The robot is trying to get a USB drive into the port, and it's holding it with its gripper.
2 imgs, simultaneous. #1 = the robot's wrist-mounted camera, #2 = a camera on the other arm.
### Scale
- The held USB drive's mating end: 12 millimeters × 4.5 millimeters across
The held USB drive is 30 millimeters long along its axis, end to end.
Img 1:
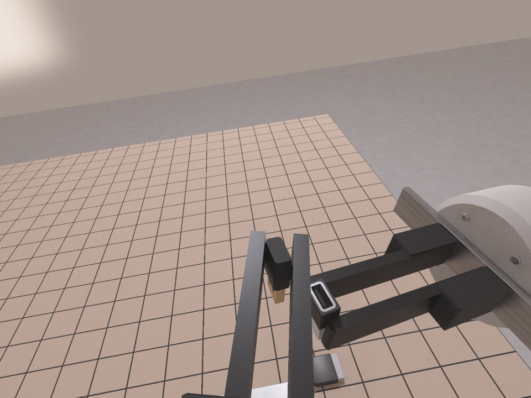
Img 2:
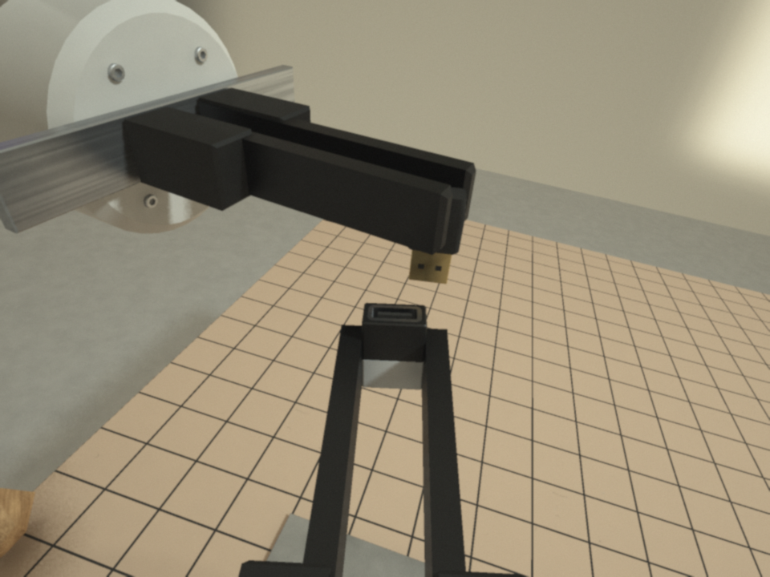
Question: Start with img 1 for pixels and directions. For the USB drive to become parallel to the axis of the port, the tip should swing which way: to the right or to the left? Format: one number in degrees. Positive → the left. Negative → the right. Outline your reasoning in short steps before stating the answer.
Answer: Tip at (275, 292)
20 mm back along its center line: (277, 264)
If it were straight, that would be at (274, 267)
The difference has a component of 2.8 px to the right
At about 2.3 px/mm, that's 2.8 / 2.3 = 1.2 mm
Its back end leans asin(1.2 / 20) = 3° that way, so its tip points to the left
Final answer: -3
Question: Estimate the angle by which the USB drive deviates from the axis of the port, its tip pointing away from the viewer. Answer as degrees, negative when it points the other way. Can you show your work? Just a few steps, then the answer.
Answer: If it were straight, the USB drive would be seen about 31° from end-on
It's seen about 36° from end-on
Its back end leans 36 - 31 = 5° away from the viewer, so its tip points toward the viewer
Final answer: -5
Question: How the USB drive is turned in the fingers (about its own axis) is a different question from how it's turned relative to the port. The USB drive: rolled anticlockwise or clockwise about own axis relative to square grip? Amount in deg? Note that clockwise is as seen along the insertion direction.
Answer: Anticlockwise, 22°
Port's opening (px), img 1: (321, 296)
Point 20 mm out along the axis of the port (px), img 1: (324, 271)
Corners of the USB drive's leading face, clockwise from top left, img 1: (267, 283), (275, 281), (284, 302), (275, 304)
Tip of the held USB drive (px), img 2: (427, 278)
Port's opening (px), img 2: (394, 313)
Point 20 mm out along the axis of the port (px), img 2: (397, 250)
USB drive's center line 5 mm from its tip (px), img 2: (429, 265)
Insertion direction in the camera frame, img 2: [-0.03, 0.85, 0.53]
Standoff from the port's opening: 0.6 mm
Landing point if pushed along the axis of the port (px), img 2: (427, 279)
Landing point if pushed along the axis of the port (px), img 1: (275, 293)
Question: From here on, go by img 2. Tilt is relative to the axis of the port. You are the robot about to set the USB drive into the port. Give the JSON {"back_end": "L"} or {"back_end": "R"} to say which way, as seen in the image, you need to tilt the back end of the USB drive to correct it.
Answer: {"back_end": "L"}
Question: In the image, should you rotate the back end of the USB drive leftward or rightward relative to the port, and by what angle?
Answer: Leftward, 3°
